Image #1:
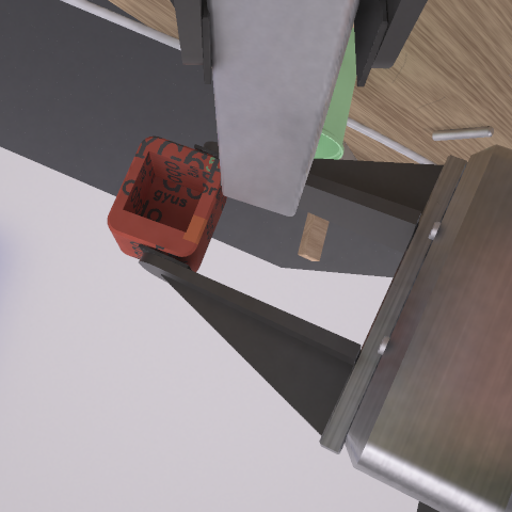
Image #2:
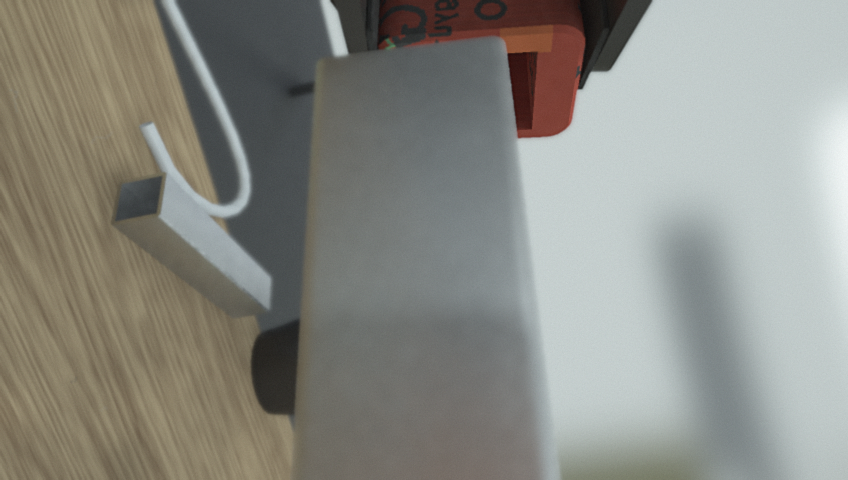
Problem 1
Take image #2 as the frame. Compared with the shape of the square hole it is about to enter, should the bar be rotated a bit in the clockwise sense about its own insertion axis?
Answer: Yes

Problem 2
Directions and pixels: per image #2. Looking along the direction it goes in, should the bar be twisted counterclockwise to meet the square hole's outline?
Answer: No.

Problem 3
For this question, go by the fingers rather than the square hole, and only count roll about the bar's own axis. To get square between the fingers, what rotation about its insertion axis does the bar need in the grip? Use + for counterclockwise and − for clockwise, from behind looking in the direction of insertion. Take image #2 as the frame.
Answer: 18°

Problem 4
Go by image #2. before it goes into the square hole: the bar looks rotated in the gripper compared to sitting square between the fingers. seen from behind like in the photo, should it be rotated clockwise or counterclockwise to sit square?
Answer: counterclockwise

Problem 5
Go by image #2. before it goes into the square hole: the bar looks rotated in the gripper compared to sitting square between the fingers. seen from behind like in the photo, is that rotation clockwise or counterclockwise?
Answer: clockwise

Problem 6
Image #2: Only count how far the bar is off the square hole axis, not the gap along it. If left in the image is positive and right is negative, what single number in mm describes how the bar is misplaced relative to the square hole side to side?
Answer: +7.7 mm

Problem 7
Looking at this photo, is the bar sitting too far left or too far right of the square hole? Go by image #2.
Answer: It's sitting too far left.

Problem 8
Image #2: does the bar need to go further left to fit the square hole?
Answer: no

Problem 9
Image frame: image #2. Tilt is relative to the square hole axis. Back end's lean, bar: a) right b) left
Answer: a

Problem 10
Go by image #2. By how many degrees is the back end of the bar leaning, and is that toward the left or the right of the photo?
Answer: 3°, toward the right.

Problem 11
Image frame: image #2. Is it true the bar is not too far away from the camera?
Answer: Yes

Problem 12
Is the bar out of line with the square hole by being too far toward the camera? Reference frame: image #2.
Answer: Yes
